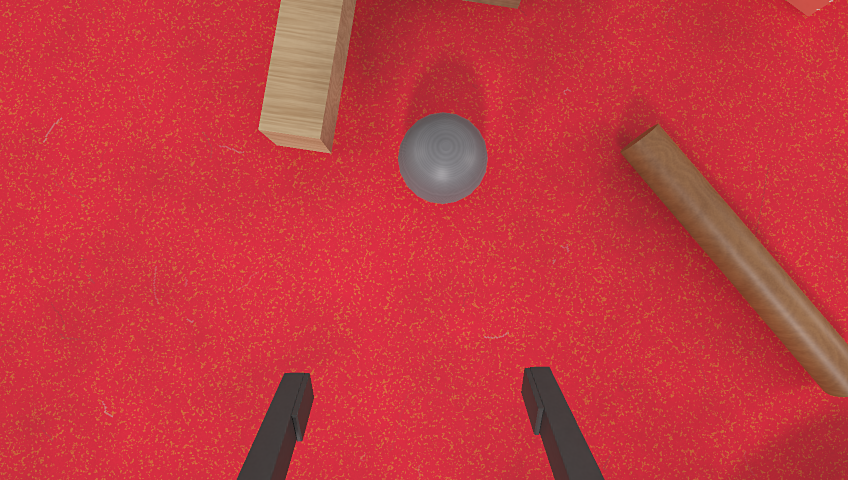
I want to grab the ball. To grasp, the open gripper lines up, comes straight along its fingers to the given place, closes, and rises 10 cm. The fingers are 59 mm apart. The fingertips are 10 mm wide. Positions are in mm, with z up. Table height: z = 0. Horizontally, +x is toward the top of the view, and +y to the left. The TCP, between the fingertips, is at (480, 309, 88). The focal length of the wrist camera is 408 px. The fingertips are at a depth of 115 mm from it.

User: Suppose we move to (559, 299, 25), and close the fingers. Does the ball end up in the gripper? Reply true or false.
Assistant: true

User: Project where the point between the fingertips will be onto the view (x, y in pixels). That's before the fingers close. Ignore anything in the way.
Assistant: (440, 161)

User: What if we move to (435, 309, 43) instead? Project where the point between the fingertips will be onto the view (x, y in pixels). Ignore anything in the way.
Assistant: (417, 467)

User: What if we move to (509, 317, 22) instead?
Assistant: (398, 273)

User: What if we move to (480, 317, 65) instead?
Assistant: (392, 363)

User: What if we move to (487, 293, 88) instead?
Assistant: (475, 358)

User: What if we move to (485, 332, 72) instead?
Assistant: (346, 353)

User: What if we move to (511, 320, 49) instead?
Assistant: (388, 270)
